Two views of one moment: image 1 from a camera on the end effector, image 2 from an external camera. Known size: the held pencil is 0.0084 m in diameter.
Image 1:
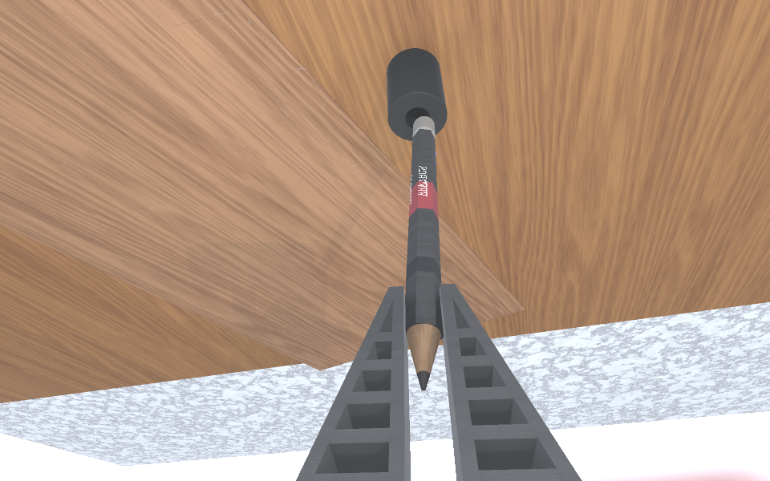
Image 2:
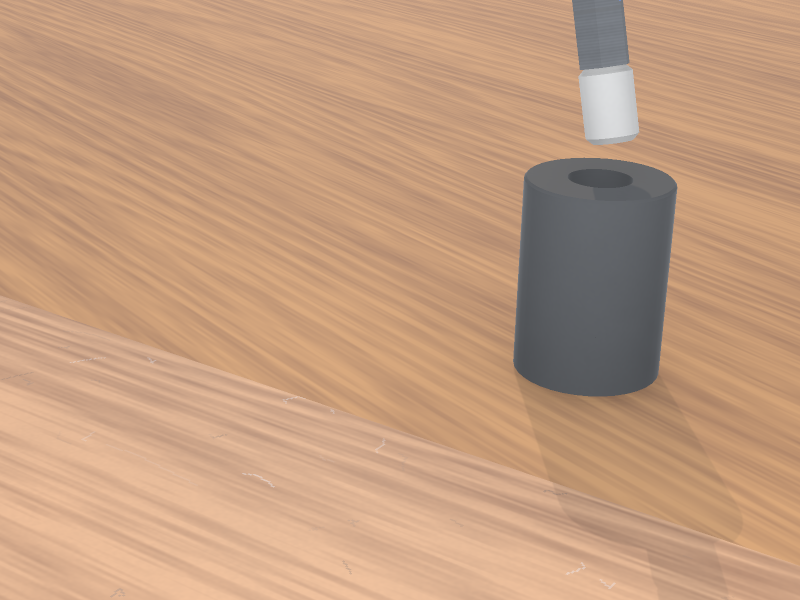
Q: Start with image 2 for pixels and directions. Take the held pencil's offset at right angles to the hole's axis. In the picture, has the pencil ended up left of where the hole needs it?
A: No
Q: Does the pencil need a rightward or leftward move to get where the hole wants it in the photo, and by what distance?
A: Leftward, 1.5 mm
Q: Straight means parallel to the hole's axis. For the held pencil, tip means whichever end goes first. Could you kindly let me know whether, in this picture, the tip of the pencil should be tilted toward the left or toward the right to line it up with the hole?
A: The tip should be tilted toward the left.
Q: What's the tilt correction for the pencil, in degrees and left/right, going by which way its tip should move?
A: 11° left
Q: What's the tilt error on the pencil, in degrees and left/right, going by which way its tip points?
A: 11° right
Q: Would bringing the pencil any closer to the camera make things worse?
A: No
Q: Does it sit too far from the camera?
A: Yes.
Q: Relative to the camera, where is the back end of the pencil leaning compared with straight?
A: Away from the camera
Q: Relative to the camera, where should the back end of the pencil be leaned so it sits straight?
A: Toward the camera
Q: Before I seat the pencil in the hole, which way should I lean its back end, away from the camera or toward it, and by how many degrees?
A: Toward the camera, by 10 degrees.
